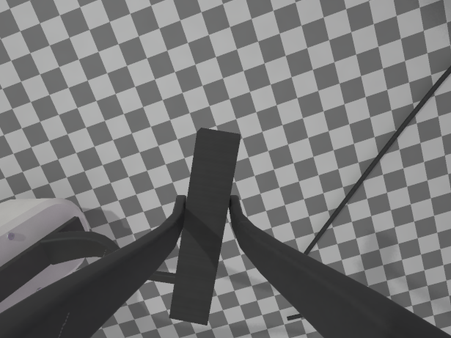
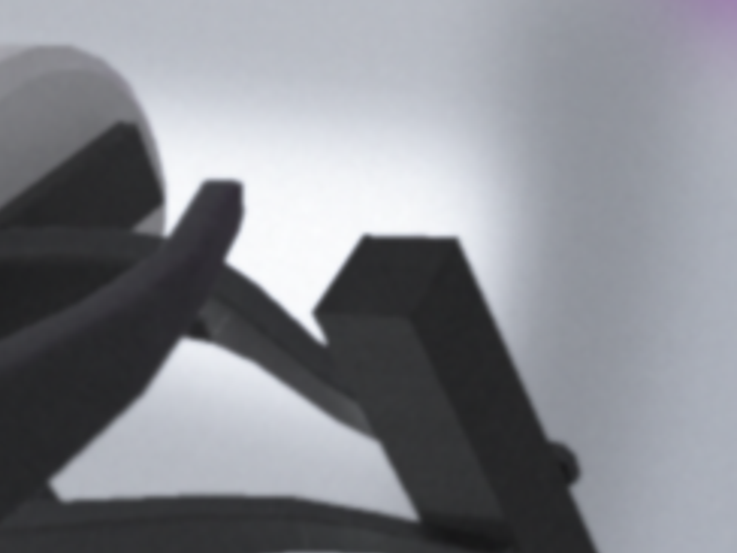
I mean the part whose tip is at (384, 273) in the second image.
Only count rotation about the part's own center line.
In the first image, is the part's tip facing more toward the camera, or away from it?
away
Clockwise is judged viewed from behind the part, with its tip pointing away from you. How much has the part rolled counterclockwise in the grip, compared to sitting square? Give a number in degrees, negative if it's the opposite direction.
-5
